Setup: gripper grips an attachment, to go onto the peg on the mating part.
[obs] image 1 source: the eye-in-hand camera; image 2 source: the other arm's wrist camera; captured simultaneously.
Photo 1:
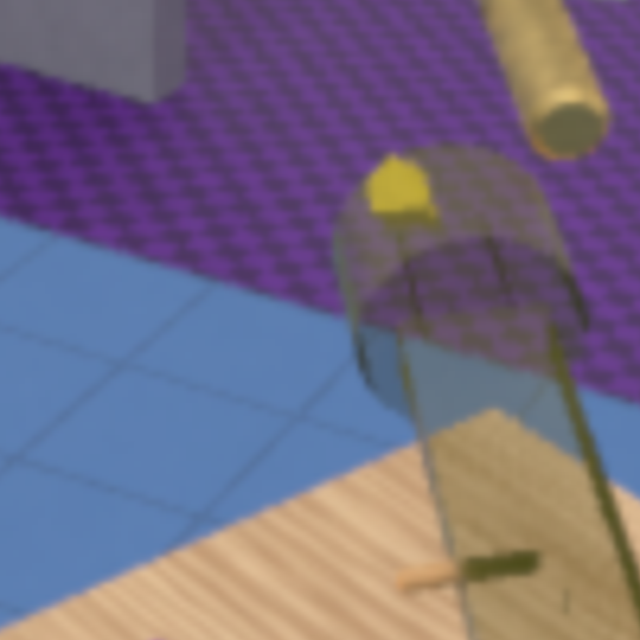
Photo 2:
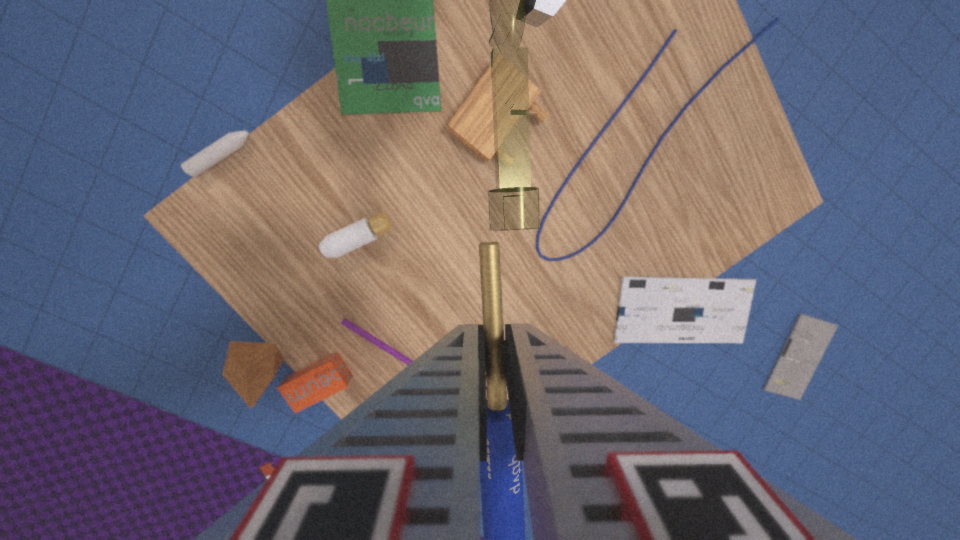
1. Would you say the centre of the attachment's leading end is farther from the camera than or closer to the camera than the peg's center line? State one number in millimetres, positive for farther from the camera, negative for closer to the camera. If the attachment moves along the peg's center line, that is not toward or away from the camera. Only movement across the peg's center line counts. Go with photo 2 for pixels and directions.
6.8
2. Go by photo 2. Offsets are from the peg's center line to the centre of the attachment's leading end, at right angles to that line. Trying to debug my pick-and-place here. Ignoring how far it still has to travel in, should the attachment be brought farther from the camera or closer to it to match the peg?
Closer
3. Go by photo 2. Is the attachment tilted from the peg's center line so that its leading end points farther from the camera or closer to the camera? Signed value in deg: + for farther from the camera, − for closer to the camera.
2
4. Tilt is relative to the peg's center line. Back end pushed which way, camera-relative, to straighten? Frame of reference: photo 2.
Away from the camera.
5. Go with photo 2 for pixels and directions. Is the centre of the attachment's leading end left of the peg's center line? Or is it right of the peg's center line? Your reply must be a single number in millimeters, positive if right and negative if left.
6.5
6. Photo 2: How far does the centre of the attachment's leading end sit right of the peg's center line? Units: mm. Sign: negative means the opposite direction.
6.5
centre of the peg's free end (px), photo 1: (570, 129)
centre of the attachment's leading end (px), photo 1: (443, 238)
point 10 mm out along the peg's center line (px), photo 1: (609, 225)
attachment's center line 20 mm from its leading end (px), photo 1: (507, 449)
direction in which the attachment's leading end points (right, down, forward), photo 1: [-0.25, -0.64, 0.73]
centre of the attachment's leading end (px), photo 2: (514, 229)
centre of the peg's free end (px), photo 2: (488, 242)
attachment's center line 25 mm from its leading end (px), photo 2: (511, 127)
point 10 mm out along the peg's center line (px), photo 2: (486, 199)
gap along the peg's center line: 2.7 mm
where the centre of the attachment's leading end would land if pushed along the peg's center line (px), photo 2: (515, 239)
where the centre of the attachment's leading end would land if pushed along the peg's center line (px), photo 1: (435, 212)
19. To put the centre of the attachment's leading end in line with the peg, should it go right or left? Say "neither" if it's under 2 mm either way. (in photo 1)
right
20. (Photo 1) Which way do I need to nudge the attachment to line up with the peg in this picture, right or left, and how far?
Right, 9.1 mm
